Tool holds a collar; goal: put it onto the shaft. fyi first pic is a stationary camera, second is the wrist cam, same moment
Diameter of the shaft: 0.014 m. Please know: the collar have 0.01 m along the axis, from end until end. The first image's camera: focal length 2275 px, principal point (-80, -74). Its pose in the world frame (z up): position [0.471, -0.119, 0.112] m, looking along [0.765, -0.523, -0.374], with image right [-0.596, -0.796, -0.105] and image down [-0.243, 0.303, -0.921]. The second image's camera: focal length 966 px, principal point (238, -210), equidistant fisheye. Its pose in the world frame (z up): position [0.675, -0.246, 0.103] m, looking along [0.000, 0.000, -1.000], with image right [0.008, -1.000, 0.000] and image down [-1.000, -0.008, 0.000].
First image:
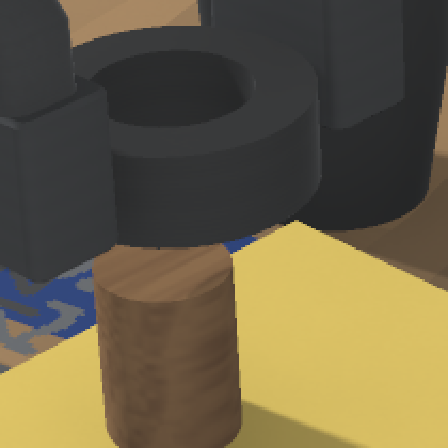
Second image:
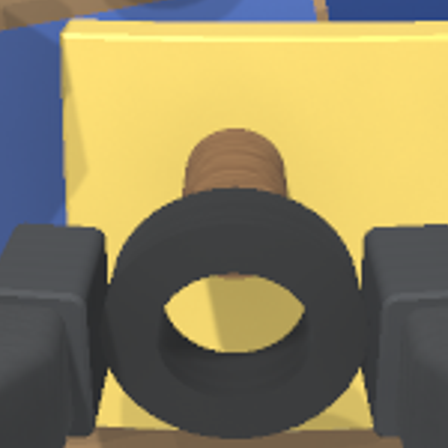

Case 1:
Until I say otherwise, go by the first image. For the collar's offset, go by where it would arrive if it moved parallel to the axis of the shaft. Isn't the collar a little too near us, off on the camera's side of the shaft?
Yes
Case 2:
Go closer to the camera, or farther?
Farther.
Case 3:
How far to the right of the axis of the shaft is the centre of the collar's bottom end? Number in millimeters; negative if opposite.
2.0
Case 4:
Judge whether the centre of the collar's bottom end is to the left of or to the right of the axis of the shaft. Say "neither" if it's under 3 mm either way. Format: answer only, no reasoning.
neither
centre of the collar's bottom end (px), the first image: (176, 176)
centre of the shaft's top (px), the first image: (162, 264)
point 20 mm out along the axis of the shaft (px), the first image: (148, 84)
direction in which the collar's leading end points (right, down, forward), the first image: [0.10, 0.92, 0.37]
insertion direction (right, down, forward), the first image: [0.10, 0.92, 0.37]
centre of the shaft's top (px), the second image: (234, 230)
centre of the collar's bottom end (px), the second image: (234, 295)
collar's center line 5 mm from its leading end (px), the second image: (234, 317)
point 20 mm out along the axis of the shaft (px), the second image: (233, 312)
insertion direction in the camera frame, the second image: [0.00, 0.00, 1.00]
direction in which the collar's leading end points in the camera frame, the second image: [0.00, 0.00, 1.00]
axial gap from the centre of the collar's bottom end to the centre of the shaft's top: 11.0 mm
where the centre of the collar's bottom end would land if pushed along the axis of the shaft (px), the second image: (235, 251)
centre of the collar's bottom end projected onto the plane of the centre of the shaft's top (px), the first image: (183, 275)
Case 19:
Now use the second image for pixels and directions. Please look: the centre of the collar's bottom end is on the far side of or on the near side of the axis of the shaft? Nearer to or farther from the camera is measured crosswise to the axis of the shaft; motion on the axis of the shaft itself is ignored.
far side
